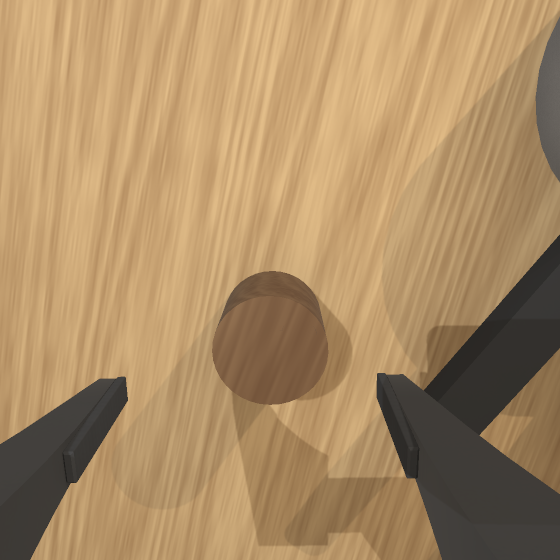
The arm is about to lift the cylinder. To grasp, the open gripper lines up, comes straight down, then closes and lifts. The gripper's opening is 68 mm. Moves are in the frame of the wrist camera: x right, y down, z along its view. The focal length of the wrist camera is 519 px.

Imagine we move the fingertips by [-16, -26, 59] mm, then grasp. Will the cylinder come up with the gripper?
No.
